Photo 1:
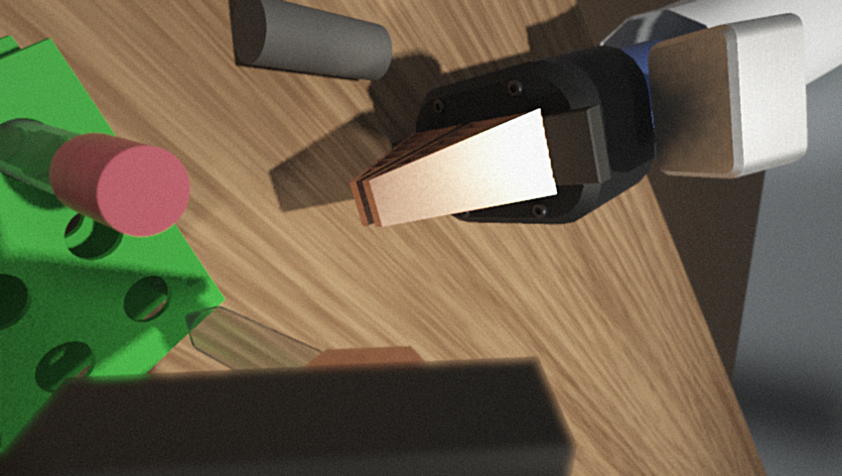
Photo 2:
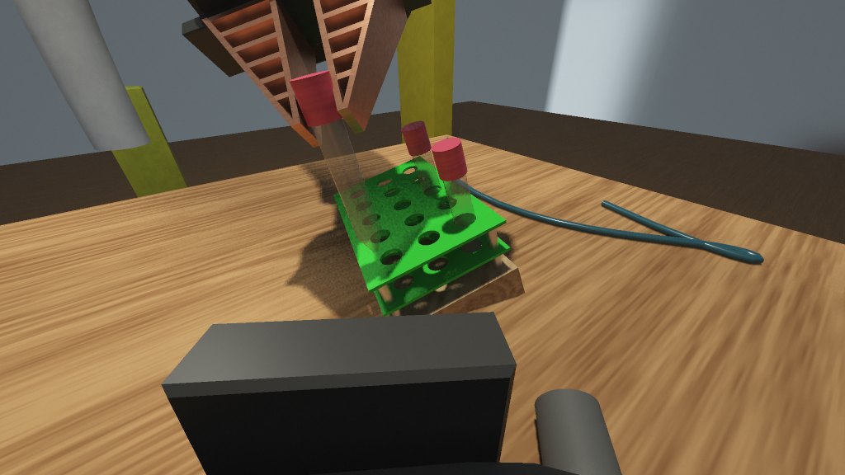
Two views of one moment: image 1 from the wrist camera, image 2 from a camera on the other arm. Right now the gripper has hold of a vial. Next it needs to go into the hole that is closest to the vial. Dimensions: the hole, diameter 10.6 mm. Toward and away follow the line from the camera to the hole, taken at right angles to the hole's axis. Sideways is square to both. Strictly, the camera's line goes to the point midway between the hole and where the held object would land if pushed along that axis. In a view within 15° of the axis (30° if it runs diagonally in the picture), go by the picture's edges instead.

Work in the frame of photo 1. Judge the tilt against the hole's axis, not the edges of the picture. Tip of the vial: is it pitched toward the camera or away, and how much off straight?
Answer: Away, 5.2°
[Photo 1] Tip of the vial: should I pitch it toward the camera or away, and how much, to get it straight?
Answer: Toward, 5.2°
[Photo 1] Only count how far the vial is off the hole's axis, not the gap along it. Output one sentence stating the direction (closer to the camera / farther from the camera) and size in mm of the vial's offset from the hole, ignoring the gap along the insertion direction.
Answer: The vial is 5.3 mm farther from the camera.
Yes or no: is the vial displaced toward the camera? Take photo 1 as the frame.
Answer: No
